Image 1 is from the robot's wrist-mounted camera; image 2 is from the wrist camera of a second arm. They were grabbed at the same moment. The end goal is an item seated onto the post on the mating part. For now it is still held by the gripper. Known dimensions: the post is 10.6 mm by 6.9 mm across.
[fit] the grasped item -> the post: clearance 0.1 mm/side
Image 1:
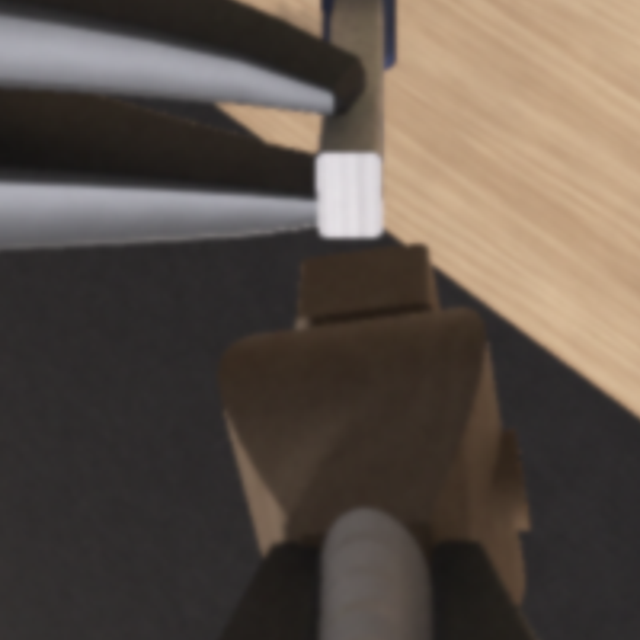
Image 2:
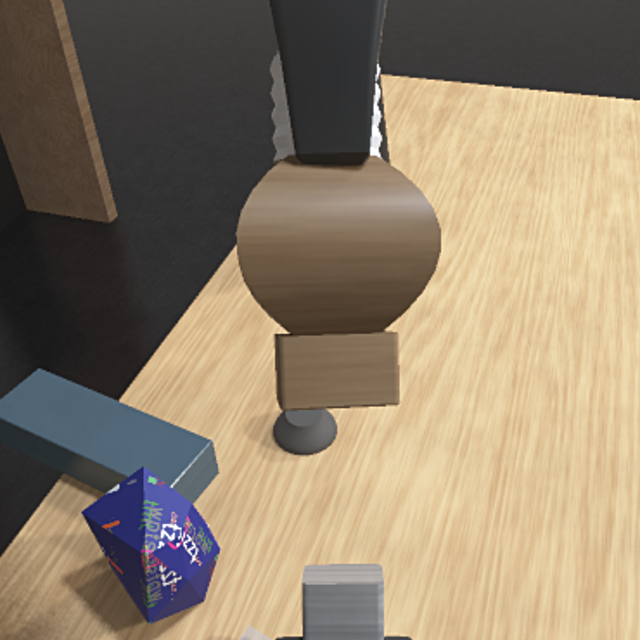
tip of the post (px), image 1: (349, 195)
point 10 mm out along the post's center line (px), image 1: (346, 248)

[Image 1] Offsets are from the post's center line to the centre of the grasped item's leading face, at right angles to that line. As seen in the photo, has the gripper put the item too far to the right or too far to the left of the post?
It has put it too far to the right.
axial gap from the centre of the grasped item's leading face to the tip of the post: 22.4 mm

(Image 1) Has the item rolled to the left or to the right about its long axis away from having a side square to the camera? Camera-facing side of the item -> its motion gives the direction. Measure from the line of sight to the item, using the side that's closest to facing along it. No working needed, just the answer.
left
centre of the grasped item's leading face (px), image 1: (377, 317)
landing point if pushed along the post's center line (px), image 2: (337, 564)
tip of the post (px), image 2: (342, 573)

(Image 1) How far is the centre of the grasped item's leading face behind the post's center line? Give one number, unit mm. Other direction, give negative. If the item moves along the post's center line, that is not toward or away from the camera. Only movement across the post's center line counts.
-1.0

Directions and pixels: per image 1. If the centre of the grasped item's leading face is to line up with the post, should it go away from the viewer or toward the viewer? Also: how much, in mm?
away, 1.0 mm
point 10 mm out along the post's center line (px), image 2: (342, 499)
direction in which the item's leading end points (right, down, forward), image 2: [0.03, 1.00, 0.08]
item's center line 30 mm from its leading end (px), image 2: (328, 175)
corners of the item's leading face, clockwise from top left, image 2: (276, 400), (384, 394), (401, 405), (280, 411)
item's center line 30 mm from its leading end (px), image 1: (377, 567)
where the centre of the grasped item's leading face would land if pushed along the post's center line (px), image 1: (379, 189)

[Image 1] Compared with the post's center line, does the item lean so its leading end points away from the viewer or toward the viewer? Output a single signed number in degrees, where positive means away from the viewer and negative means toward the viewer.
1
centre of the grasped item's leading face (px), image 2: (335, 402)

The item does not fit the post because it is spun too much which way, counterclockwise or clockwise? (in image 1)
counterclockwise

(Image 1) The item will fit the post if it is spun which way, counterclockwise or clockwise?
clockwise

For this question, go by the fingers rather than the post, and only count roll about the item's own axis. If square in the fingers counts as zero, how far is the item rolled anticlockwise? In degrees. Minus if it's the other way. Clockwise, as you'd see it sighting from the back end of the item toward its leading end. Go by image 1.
8
